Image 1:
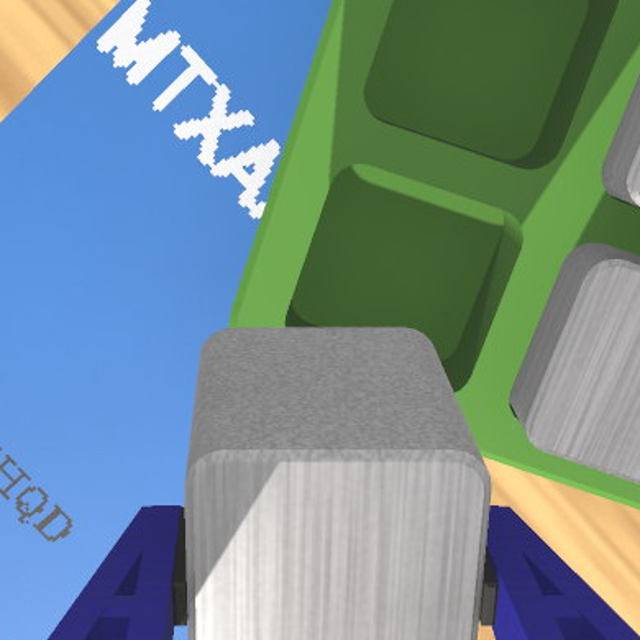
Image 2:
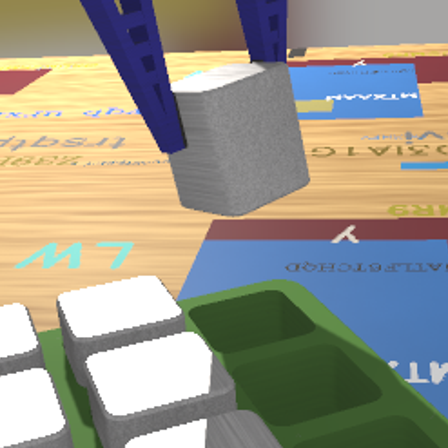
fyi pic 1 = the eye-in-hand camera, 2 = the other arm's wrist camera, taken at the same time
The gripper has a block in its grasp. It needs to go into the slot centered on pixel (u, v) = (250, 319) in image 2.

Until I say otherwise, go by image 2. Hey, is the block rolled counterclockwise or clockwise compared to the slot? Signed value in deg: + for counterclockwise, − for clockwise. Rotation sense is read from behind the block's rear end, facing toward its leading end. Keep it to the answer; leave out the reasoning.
+18
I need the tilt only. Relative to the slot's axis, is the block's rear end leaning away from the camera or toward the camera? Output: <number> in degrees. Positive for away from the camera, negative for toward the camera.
+3
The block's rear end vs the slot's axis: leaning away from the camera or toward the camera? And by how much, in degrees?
away, 3°
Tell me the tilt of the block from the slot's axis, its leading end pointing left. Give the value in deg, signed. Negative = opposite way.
-9
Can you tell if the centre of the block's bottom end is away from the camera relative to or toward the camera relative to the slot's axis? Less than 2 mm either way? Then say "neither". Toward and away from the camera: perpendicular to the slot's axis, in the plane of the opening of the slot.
away
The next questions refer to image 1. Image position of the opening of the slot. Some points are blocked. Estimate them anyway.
(401, 282)
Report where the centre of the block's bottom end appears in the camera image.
(315, 431)
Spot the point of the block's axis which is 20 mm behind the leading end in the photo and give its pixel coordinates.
(326, 515)
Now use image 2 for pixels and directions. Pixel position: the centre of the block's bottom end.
(245, 195)
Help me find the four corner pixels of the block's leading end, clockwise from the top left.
(180, 207), (252, 175), (312, 183), (237, 218)
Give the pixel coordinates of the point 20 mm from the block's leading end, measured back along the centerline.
(229, 124)
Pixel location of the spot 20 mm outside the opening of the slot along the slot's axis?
(246, 253)
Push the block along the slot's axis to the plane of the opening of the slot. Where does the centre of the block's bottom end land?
(251, 290)
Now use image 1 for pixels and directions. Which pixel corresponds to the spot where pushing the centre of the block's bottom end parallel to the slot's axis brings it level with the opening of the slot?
(320, 369)
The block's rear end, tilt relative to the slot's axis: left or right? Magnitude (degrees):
right, 5°
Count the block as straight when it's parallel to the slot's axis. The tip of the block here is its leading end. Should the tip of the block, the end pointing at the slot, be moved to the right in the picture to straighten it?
Yes
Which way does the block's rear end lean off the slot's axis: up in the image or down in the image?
down
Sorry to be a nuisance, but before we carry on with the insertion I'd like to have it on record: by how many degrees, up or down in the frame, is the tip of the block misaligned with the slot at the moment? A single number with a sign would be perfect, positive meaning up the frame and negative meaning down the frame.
+8°
